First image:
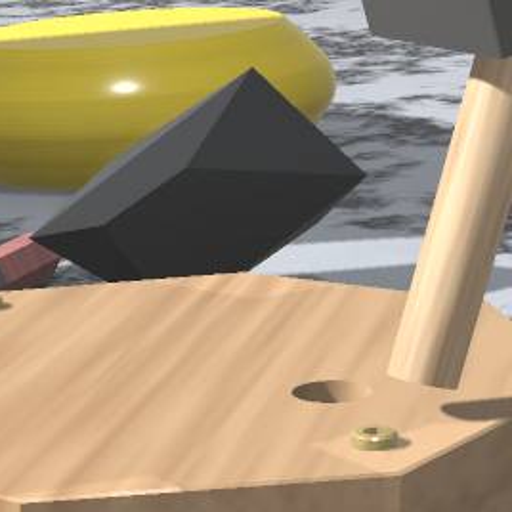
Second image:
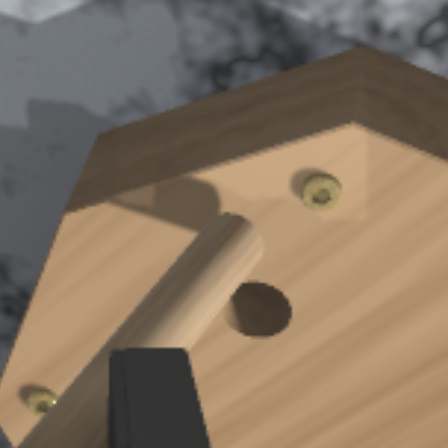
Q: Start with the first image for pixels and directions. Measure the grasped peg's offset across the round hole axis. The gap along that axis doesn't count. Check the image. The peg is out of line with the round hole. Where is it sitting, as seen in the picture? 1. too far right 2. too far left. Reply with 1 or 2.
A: 1
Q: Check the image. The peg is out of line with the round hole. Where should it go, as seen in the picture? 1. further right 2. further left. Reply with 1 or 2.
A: 2
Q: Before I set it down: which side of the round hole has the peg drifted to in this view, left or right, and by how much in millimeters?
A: Right, 8 millimeters
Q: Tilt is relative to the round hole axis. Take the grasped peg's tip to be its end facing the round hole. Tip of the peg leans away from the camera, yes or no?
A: No
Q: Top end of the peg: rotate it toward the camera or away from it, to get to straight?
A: Toward
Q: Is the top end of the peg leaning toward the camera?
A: No
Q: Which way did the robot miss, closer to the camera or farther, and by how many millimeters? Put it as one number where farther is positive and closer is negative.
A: -8 mm
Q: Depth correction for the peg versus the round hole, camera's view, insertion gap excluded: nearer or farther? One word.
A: farther
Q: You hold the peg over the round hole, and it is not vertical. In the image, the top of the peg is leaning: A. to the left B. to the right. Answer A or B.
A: B
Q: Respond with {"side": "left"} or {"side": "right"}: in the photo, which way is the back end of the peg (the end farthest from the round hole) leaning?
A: {"side": "right"}
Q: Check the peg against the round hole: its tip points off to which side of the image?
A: Left
